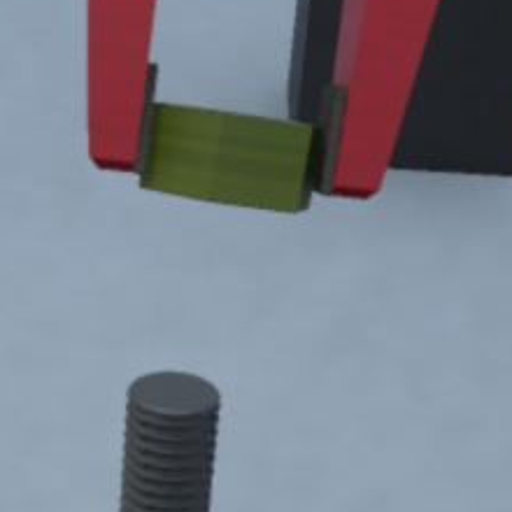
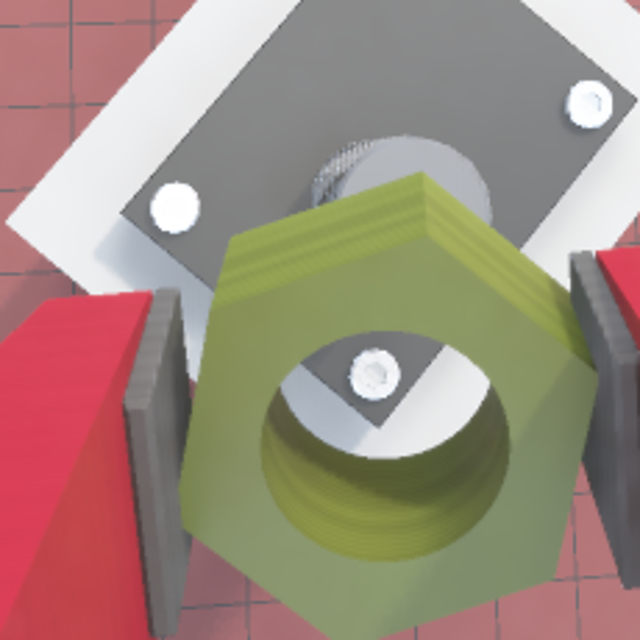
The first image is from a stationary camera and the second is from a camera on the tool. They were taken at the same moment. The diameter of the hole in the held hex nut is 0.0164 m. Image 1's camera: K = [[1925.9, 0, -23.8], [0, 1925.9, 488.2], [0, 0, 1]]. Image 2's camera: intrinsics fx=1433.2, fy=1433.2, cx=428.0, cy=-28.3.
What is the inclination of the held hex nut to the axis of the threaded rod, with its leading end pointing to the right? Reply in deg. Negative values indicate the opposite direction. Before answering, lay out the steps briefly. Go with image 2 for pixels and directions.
Leading end at [385, 356]
10 mm back along its center line: [385, 421]
If it were straight, that would be at [397, 377]
The difference has a component of 10.8 px to the left
At about 14.71 px/mm, that's 10.8 / 14.71 = 0.7 mm
Its back end leans asin(0.7 / 10) = 4° that way, so its leading end points to the right
Answer: +4
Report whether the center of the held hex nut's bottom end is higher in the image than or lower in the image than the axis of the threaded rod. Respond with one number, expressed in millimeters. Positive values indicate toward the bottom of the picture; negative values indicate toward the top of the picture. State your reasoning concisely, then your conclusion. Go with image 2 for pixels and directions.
Leading end at [385, 356], threaded rod at [412, 217]
Gap along the axis ≈ 30.8 mm
Pushed straight on, it lands at [359, 312]
Its miss has a component of 94.6 px toward the bottom of the picture
Scale that way ≈ 10.56 px/mm
Offset = 94.6 / 10.56 = 9.0 mm
Answer: +9.0
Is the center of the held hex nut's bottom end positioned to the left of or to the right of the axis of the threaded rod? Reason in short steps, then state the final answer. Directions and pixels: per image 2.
Leading end at [385, 356], threaded rod at [412, 217]
Gap along the axis ≈ 30.8 mm
Pushed straight on, it lands at [359, 312]
Its miss has a component of 53.0 px to the left
Scale that way ≈ 10.35 px/mm
Offset = 53.0 / 10.35 = 5.1 mm
Answer: Left
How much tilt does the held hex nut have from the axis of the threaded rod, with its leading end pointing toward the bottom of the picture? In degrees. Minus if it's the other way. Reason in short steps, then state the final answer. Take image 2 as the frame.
Leading end at [385, 356]
10 mm back along its center line: [385, 421]
If it were straight, that would be at [397, 377]
The difference has a component of 45.2 px toward the bottom of the picture
At about 15.19 px/mm, that's 45.2 / 15.19 = 3.0 mm
Its back end leans asin(3.0 / 10) = 17° that way, so its leading end points toward the top of the picture
Answer: -17
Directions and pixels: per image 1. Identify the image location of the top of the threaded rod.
[174, 390]
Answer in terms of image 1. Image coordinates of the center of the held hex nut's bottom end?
[224, 199]
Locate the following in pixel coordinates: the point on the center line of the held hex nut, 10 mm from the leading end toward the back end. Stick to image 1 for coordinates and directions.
[235, 137]
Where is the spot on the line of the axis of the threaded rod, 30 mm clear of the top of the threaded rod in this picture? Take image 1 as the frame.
[188, 221]
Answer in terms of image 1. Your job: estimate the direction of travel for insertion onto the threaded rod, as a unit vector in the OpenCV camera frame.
[-0.03, 0.87, 0.49]
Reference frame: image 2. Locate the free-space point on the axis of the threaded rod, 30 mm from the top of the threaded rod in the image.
[451, 234]
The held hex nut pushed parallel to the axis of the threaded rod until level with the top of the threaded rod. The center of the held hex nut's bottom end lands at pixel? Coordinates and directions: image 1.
[208, 370]
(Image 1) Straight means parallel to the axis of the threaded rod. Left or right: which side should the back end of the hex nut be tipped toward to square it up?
Left
